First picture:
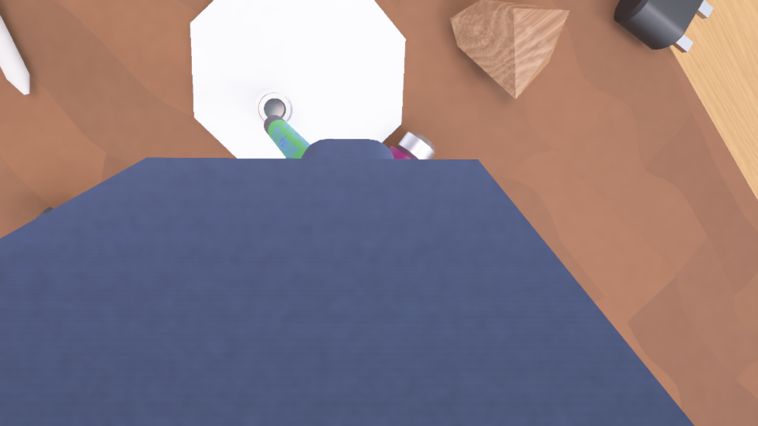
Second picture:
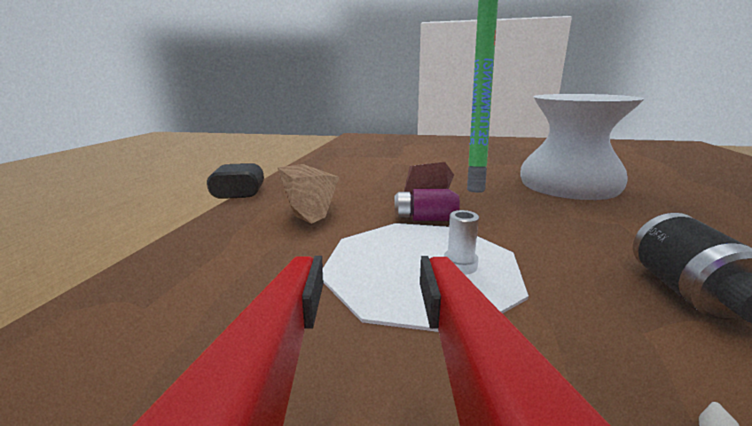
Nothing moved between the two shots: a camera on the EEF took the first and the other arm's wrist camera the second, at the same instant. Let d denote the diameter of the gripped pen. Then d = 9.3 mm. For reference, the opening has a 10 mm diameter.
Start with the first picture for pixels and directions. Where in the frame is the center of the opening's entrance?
[274, 109]

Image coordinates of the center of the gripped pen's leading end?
[274, 125]

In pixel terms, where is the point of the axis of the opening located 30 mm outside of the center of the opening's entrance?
[276, 110]

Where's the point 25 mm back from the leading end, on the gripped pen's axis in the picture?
[284, 136]

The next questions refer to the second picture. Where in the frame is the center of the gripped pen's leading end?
[475, 191]

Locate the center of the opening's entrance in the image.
[464, 215]

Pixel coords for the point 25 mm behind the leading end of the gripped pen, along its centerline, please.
[478, 143]

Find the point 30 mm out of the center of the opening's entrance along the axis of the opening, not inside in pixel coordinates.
[469, 160]

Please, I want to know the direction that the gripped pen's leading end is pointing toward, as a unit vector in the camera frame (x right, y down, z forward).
[-0.01, 0.98, 0.18]

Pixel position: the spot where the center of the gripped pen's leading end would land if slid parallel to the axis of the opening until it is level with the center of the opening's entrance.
[473, 212]

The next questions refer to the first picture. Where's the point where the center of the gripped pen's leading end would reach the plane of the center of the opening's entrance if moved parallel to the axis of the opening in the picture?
[273, 124]

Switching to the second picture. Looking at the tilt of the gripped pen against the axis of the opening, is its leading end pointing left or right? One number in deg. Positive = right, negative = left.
1

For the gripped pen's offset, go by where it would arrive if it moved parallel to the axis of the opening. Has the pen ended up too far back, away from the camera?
Yes

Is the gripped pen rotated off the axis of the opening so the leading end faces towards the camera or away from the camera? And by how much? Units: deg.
10° towards

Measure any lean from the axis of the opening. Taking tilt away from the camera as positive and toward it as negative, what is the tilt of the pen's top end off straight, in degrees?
+10°
